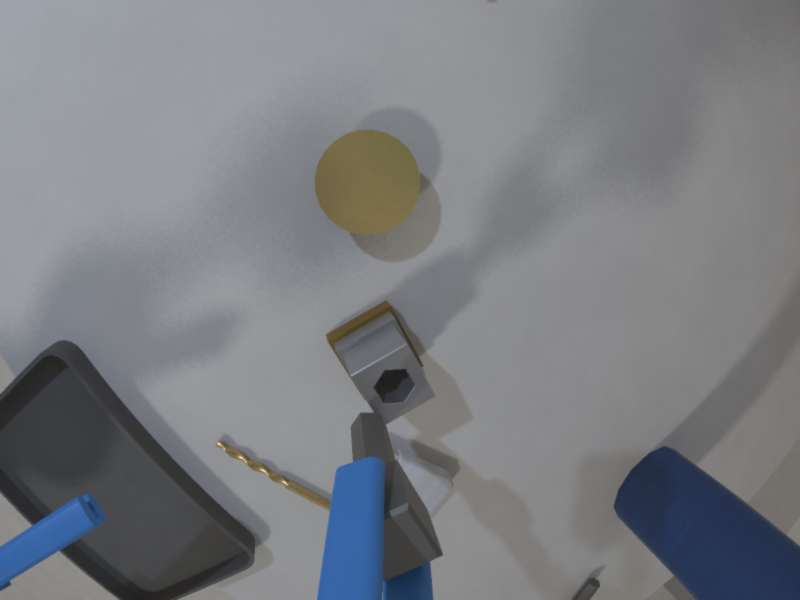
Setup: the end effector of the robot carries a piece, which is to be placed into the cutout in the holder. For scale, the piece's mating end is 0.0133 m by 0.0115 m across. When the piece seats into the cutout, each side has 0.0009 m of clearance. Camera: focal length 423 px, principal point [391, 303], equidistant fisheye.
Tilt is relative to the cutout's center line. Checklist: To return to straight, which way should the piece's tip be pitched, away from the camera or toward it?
The tip should be pitched 8° toward the camera.
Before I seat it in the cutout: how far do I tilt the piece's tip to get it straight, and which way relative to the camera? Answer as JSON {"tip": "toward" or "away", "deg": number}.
{"tip": "toward", "deg": 8}
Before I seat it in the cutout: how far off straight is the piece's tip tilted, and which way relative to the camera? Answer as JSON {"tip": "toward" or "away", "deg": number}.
{"tip": "away", "deg": 8}
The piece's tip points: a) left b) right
b
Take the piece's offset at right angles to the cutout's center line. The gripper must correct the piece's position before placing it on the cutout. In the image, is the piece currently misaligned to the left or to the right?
To the left
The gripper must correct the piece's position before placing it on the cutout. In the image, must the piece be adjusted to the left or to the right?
To the right
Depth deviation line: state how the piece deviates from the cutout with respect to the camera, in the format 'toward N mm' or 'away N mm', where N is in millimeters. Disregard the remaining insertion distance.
away 10.1 mm
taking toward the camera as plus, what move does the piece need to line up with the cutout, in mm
+10.1 mm
